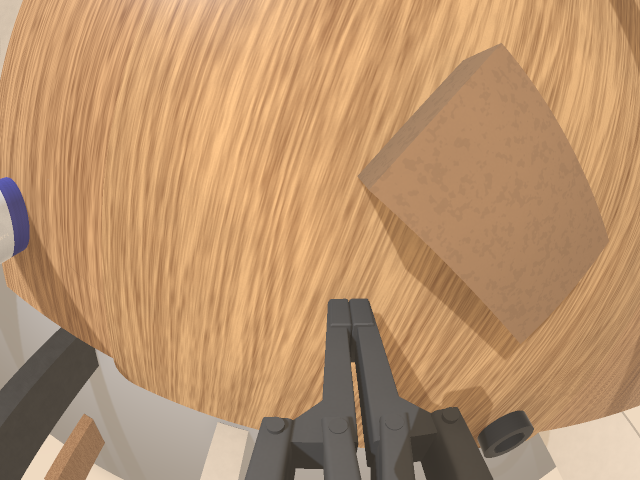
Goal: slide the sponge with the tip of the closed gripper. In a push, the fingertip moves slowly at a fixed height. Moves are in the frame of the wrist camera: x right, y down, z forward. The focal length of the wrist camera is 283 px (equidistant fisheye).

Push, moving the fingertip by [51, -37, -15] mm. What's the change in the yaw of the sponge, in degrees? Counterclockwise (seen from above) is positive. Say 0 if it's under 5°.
0

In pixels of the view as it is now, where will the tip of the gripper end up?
[474, 232]

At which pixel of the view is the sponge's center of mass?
[509, 209]

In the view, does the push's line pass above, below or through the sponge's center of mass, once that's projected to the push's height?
Through it

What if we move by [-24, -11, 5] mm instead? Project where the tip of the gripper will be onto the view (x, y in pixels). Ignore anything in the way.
[293, 291]

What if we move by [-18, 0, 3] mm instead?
[307, 316]
